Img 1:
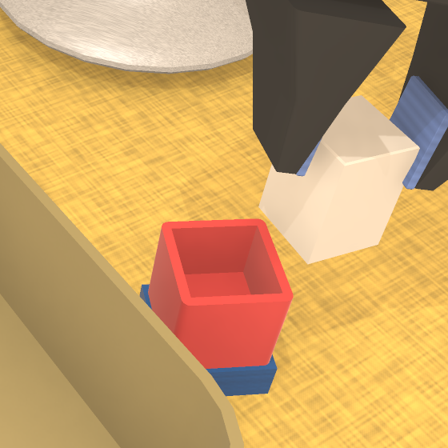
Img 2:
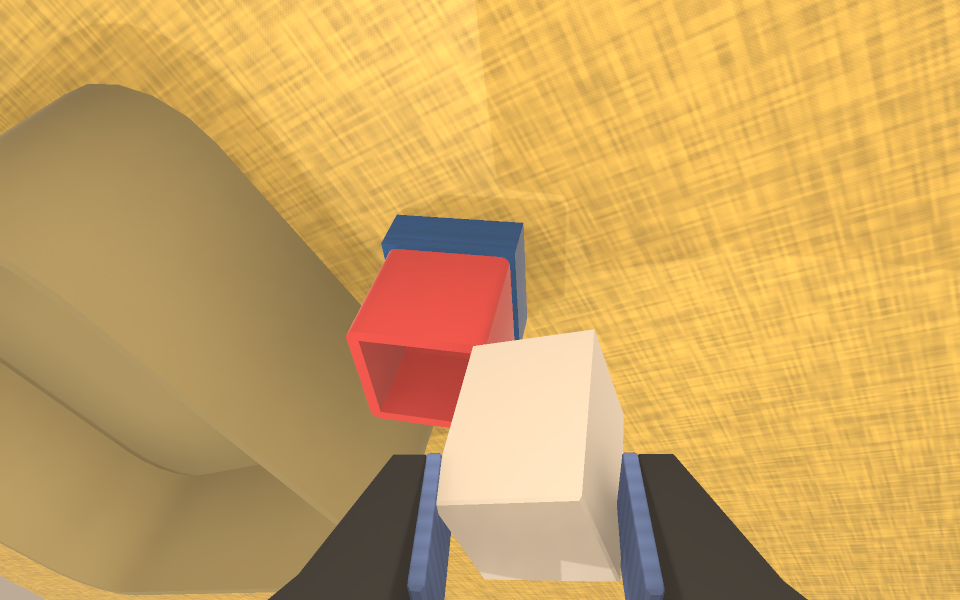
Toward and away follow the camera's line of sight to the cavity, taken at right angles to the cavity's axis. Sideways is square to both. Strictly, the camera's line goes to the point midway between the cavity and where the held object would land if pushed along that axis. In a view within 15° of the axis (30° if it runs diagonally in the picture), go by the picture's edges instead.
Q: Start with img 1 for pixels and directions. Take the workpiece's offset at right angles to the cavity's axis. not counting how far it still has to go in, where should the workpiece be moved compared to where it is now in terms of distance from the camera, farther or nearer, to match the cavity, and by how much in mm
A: nearer, 19 mm
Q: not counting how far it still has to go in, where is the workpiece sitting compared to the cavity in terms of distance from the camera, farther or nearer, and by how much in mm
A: farther, 19 mm
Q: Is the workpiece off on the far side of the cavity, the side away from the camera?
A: Yes
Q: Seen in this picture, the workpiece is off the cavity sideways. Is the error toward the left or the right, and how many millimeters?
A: Toward the right, 18 mm
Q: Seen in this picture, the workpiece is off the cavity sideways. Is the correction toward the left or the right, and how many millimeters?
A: Toward the left, 18 mm
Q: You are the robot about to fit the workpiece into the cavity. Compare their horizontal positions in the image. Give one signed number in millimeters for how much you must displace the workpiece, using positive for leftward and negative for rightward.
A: +18 mm
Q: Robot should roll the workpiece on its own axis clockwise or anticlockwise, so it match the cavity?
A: clockwise
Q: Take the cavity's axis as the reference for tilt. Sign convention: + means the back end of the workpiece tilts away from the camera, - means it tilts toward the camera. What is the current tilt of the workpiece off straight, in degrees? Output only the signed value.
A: +3
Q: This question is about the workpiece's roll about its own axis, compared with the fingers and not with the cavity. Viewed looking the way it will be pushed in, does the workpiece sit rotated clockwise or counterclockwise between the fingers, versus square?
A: counterclockwise
